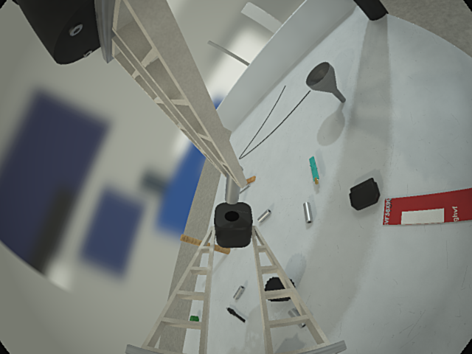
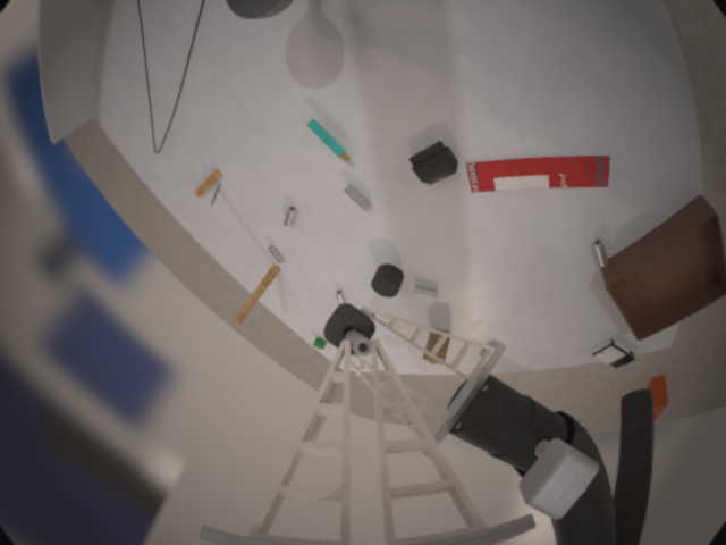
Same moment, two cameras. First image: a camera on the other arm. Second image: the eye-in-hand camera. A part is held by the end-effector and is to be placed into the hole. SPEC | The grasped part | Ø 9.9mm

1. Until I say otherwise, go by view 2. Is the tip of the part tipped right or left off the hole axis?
left
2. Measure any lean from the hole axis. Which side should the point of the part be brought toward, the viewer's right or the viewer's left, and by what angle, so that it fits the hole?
The viewer's right, 9°
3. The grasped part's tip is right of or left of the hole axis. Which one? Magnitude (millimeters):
0.0 mm
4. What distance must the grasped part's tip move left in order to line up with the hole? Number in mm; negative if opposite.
0.0
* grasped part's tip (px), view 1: (231, 199)
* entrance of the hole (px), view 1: (231, 216)
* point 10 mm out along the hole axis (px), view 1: (231, 206)
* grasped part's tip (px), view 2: (352, 338)
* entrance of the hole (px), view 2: (351, 333)
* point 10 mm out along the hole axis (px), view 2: (352, 336)
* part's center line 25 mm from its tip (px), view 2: (362, 346)
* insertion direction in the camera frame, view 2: [-0.08, 0.06, 1.00]
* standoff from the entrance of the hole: 17.3 mm
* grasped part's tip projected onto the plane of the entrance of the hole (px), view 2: (351, 333)
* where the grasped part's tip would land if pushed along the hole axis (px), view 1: (232, 216)
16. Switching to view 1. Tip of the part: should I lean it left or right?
Right.
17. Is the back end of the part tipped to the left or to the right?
right
